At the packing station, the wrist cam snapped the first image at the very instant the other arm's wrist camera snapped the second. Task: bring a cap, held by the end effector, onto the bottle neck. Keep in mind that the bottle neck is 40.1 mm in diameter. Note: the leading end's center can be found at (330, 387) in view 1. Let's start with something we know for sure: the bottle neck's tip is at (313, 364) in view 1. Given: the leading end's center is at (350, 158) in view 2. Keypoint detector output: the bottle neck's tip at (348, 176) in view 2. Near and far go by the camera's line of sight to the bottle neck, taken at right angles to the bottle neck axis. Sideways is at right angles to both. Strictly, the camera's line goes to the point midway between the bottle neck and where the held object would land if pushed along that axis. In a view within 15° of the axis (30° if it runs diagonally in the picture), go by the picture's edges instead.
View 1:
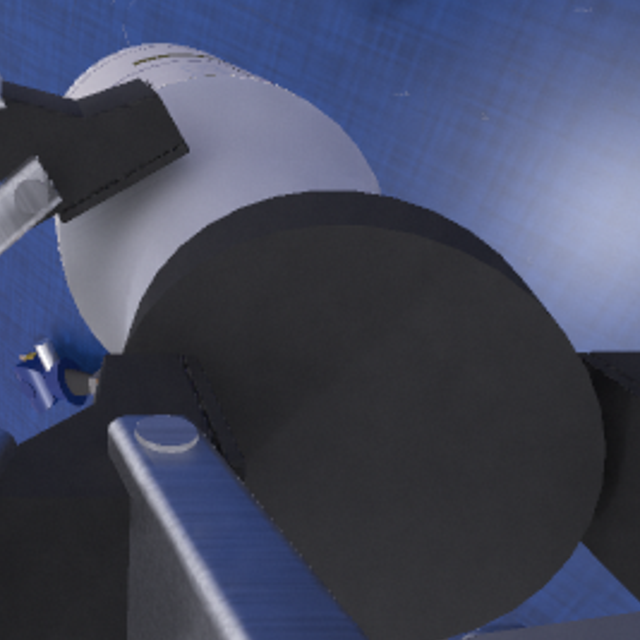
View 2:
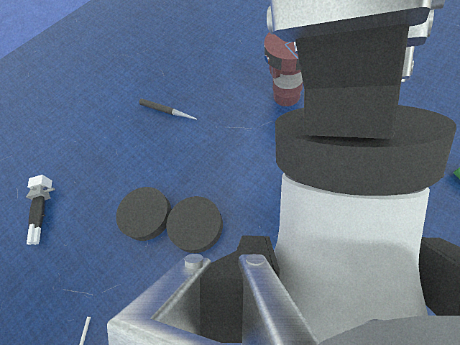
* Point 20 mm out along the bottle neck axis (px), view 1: (384, 459)
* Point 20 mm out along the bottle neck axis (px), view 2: (355, 109)
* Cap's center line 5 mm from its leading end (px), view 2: (352, 142)
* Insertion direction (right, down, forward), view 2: [-0.01, 0.98, 0.21]
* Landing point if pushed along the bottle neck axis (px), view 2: (348, 176)
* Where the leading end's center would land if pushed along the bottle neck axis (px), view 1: (313, 364)

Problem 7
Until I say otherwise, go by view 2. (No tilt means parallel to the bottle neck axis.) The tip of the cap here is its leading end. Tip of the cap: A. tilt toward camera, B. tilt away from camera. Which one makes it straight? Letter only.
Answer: A
